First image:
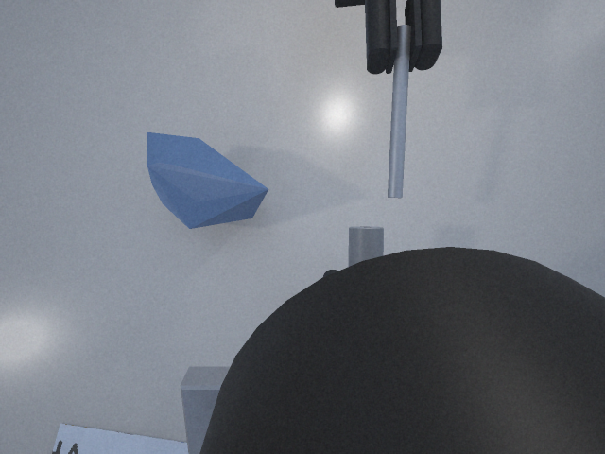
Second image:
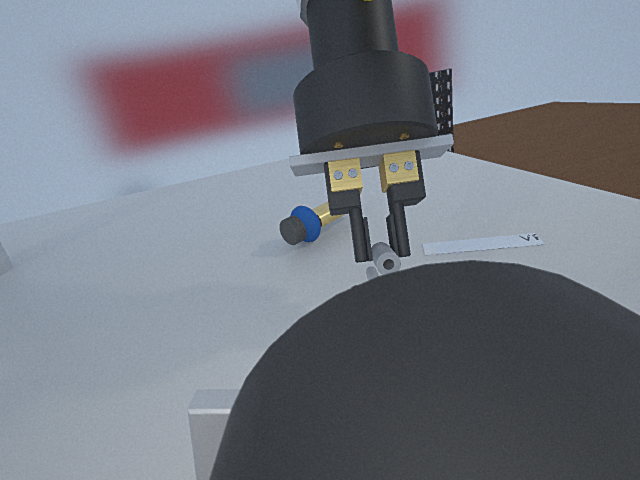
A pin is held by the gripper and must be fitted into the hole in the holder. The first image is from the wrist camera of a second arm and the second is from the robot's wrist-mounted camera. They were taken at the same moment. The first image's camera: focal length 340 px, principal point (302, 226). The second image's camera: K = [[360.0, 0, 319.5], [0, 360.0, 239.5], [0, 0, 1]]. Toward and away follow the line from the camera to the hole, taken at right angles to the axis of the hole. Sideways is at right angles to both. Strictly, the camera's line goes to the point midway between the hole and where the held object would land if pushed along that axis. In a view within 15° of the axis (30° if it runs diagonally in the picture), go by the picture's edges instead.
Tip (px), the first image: (394, 197)
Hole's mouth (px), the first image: (366, 226)
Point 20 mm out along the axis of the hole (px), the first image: (366, 170)
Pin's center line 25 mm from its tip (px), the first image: (398, 125)
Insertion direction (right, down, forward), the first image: [0.00, 1.00, 0.04]
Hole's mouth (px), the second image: (388, 264)
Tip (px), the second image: (371, 271)
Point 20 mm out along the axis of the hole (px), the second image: (396, 275)
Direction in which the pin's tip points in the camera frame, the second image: [0.06, -0.16, 0.99]
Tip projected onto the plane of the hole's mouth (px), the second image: (368, 266)
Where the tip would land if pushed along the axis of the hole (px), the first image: (394, 227)
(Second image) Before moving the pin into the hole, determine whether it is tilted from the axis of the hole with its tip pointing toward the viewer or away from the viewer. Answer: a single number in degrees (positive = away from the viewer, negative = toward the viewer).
2
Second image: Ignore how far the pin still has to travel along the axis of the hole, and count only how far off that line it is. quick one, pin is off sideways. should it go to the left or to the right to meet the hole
to the right
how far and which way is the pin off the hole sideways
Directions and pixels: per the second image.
9.0 mm left
